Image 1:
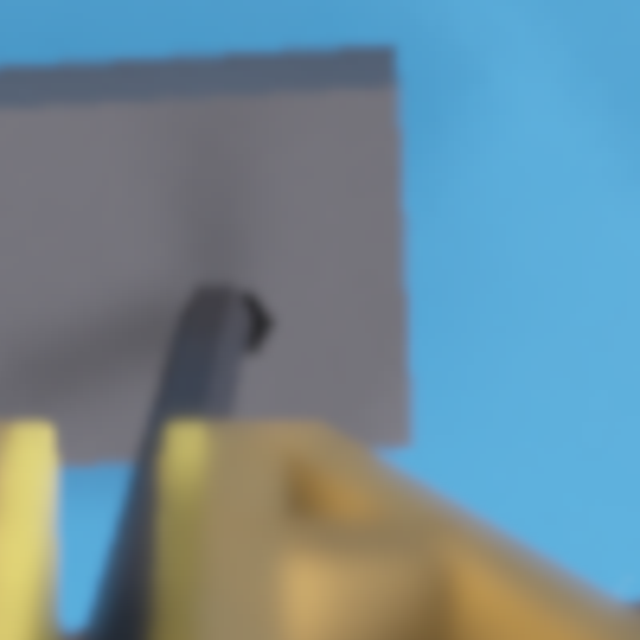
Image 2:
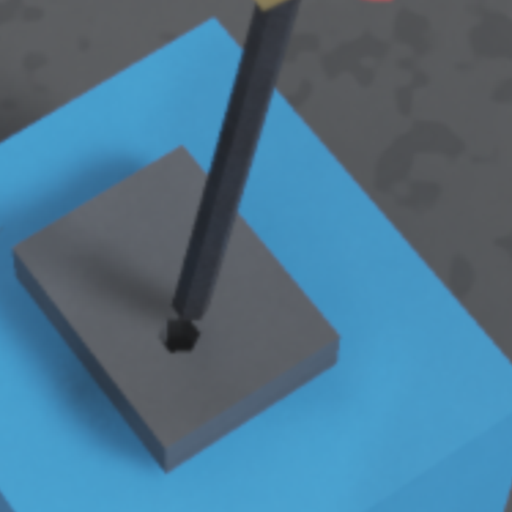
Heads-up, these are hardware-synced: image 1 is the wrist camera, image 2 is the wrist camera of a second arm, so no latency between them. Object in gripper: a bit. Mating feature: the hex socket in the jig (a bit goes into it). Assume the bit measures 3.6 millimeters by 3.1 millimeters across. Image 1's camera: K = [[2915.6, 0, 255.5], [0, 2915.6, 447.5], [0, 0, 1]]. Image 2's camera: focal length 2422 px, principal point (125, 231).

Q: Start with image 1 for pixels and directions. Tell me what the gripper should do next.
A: Swing the bit's rear end 2.8 deg to the right and 12.8 deg away from the viewer, pivoting on its tip. Twist it 3.5 deg anticlockwise, as seen from its rear end. Shift the bit 1.0 mm to the right and 1.7 mm away from the viewer. Then guide it straight in.
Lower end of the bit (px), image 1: (216, 313)
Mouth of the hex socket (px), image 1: (235, 324)
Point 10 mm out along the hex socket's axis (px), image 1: (233, 415)
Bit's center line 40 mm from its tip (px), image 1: (155, 553)
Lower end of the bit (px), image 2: (189, 308)
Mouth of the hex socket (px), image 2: (179, 335)
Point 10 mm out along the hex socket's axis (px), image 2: (178, 286)
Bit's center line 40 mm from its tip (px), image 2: (271, 25)
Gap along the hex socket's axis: 2.3 mm
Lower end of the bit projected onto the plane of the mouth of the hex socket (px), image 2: (189, 319)
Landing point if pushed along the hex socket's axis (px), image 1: (216, 293)
